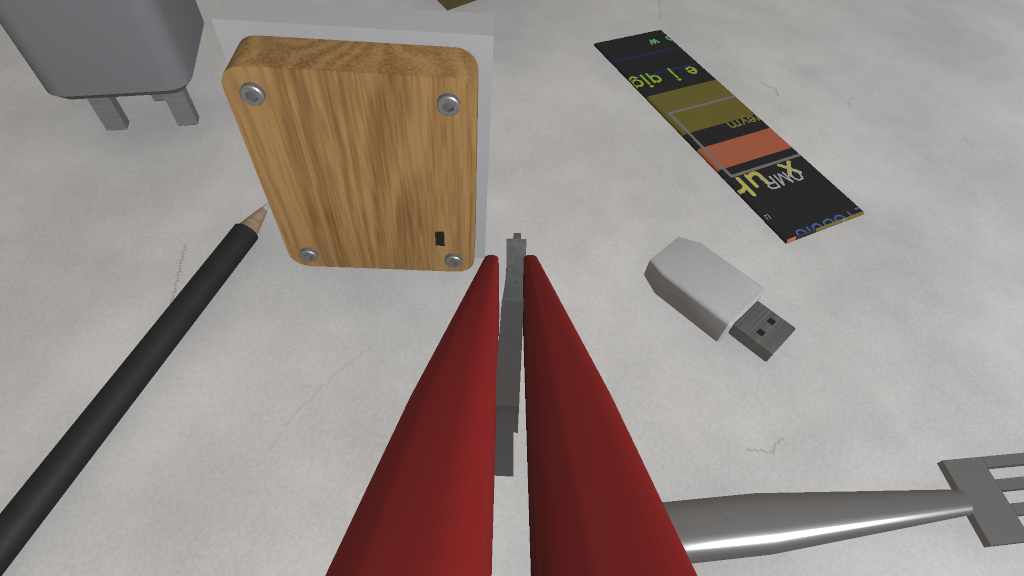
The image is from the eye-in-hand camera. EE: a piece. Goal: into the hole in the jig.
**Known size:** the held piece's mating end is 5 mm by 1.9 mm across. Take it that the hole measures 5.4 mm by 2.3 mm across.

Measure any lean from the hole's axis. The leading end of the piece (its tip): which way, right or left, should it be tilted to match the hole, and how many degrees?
Left, 3.0°
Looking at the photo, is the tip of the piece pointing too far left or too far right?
It's pointing too far right.
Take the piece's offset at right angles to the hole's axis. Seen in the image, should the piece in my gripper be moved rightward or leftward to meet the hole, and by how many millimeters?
Leftward, 19.4 mm
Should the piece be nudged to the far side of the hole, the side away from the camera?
Yes
